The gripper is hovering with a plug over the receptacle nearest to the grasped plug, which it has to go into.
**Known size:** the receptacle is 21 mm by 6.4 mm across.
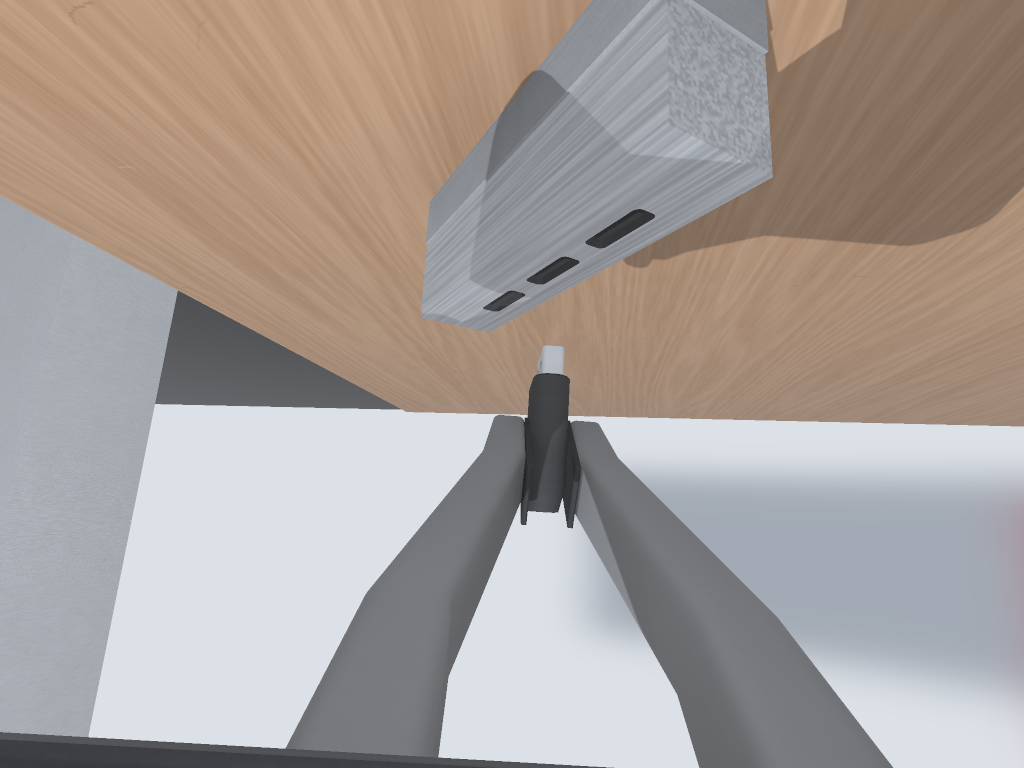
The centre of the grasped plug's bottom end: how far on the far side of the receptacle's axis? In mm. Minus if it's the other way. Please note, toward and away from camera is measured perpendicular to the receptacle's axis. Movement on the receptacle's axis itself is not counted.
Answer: -0.8
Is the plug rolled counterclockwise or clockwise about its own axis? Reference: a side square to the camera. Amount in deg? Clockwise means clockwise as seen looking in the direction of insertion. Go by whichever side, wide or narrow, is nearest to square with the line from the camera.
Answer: Clockwise, 6°
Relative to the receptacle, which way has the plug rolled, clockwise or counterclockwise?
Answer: Counterclockwise
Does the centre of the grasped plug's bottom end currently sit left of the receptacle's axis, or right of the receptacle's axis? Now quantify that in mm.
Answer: Right, 0.4 mm
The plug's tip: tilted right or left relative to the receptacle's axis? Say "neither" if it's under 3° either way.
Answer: neither
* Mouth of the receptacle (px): [551, 271]
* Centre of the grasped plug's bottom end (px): [550, 355]
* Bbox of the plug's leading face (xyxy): [537, 344, 564, 365]
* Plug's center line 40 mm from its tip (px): [542, 500]
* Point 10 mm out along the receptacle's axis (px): [550, 303]
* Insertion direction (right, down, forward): [0.05, -0.97, 0.22]
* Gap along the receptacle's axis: 26.0 mm
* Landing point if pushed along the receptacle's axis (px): [553, 270]
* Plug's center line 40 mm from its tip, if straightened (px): [544, 500]
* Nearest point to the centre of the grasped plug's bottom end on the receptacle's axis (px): [548, 356]
